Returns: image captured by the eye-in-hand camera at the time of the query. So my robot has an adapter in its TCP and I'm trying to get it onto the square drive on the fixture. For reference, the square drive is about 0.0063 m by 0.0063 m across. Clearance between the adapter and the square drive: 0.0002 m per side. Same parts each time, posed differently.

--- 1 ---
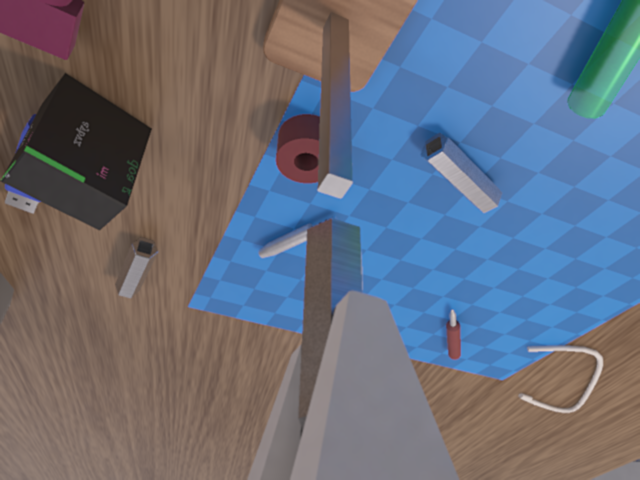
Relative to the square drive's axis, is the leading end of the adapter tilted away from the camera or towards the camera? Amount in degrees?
0°
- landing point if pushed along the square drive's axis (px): [334, 186]
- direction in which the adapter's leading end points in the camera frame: [0.02, -0.79, 0.62]

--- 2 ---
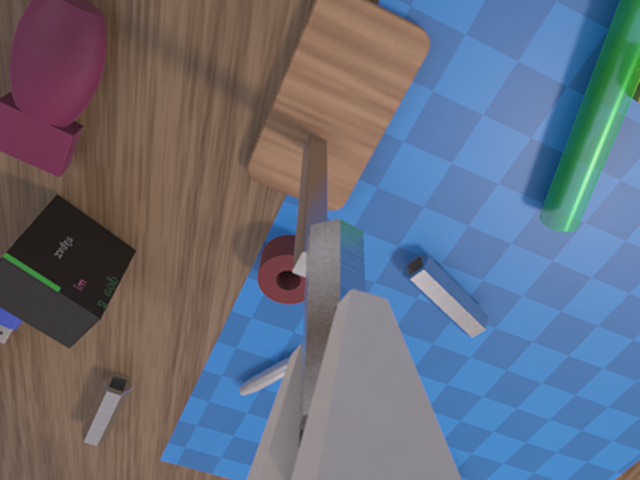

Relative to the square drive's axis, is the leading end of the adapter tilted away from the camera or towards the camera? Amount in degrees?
19° towards
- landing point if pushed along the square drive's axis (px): [334, 231]
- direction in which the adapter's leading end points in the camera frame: [0.02, -0.79, 0.62]

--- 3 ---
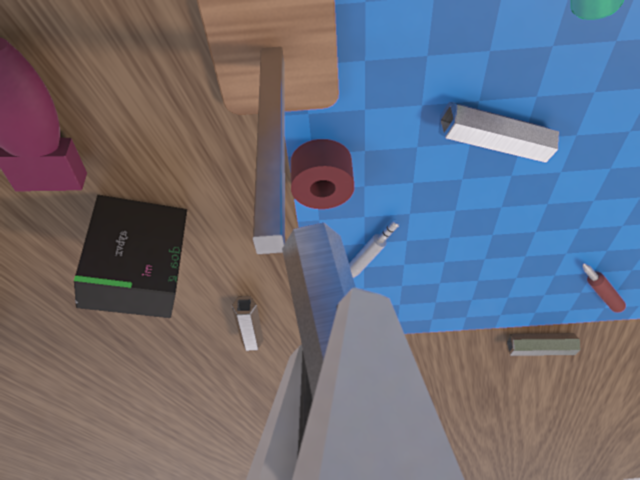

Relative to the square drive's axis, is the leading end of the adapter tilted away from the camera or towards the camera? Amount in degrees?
2° away
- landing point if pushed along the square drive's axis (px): [310, 236]
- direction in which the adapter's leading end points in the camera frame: [-0.20, -0.76, 0.62]

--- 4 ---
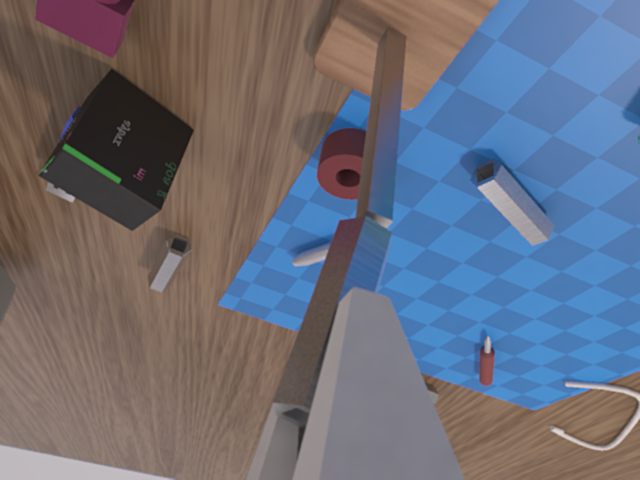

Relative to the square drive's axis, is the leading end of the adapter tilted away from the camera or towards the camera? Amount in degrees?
1° towards
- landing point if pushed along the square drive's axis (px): [366, 221]
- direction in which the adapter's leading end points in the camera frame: [0.30, -0.78, 0.56]
